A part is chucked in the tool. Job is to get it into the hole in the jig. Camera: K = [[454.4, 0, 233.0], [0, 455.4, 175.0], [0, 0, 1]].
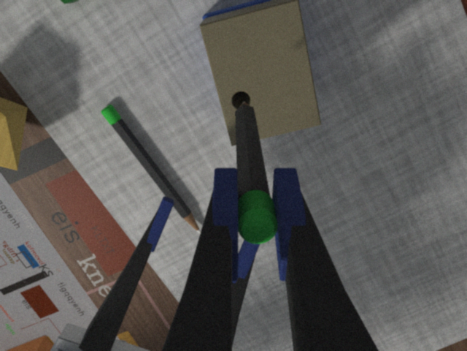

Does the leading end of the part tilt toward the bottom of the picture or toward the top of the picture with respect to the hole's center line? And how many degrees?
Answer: 0°
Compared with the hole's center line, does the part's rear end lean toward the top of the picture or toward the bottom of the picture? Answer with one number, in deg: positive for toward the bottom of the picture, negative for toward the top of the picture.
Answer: 0
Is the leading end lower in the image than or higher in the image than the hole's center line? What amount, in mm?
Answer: higher, 5 mm
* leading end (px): (244,102)
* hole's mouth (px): (241,100)
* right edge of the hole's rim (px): (250,100)
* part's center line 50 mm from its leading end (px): (247,133)
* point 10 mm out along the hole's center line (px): (241,105)
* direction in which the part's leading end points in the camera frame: [0.00, -0.39, 0.92]
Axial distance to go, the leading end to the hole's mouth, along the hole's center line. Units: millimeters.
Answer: Unclear when looking along the axis: about 6 to 33 mm. A look from the side would help.
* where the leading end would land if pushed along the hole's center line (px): (243,91)
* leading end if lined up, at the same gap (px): (242,112)
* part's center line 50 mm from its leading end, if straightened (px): (247,133)
